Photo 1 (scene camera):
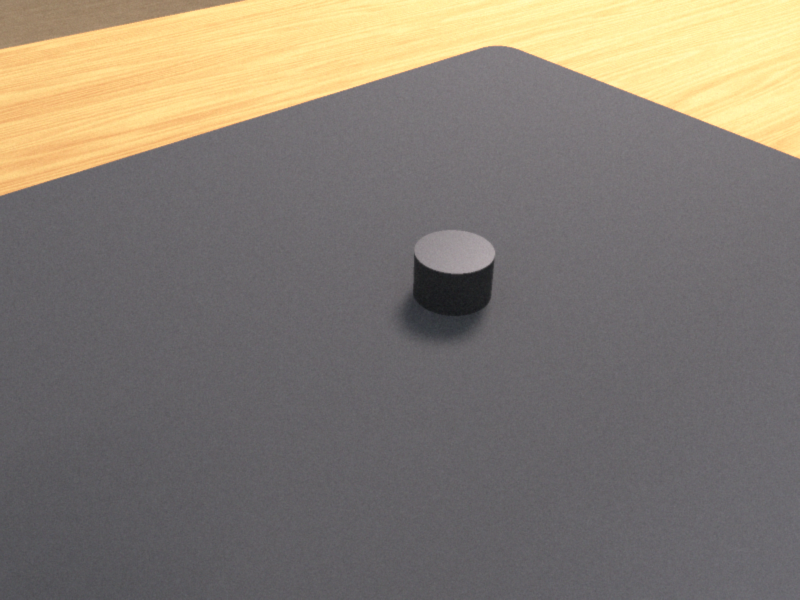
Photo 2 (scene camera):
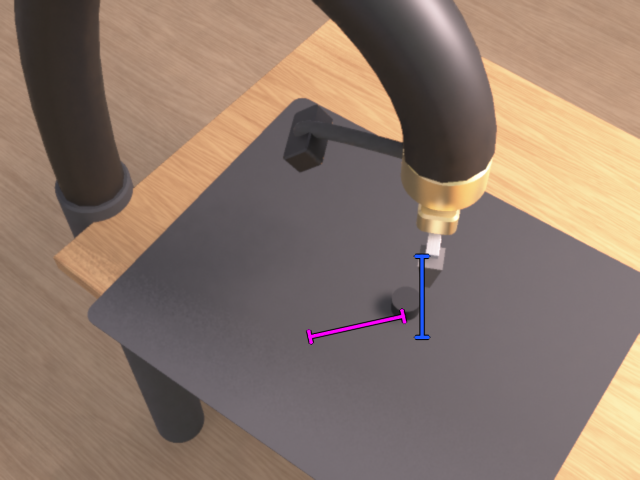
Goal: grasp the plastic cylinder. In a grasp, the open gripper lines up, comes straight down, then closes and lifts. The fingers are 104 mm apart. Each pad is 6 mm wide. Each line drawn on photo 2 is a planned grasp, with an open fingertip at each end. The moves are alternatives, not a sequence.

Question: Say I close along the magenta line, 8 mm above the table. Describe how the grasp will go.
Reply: A finger hits the plastic cylinder on the way in.

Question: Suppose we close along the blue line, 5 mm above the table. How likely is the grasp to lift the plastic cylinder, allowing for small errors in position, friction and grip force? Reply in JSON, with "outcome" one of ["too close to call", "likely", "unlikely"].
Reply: {"outcome": "unlikely"}
